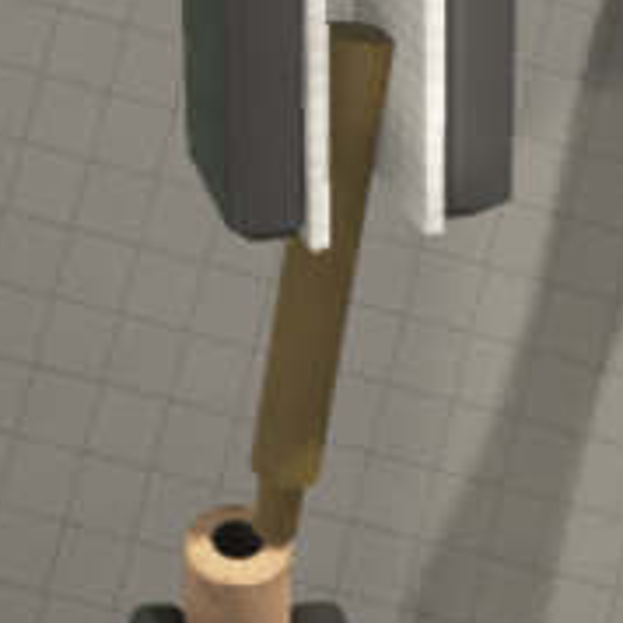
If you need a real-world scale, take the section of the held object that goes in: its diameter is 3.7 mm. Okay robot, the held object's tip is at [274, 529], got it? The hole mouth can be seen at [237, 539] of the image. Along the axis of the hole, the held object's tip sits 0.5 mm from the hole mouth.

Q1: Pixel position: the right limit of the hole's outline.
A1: [263, 540]
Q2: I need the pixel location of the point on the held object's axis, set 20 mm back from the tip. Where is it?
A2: [311, 306]
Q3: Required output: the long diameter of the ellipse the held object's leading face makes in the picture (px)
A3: 46
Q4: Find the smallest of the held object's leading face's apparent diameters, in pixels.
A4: 27
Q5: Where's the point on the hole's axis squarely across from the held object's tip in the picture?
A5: [237, 534]
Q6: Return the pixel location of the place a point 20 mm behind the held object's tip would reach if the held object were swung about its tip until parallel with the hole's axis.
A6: [277, 325]
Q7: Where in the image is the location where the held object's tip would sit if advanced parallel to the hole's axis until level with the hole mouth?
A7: [274, 534]
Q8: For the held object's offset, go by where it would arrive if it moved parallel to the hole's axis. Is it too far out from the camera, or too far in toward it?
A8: Too far out from the camera, 0.7 mm.
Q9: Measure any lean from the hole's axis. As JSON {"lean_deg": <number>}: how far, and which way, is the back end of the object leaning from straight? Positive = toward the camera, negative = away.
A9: {"lean_deg": -9.2}
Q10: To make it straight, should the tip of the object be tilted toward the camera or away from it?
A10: The tip should be tilted 9.2° away from the camera.
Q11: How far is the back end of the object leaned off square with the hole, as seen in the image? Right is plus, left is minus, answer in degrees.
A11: 7.8°
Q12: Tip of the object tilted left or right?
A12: Left
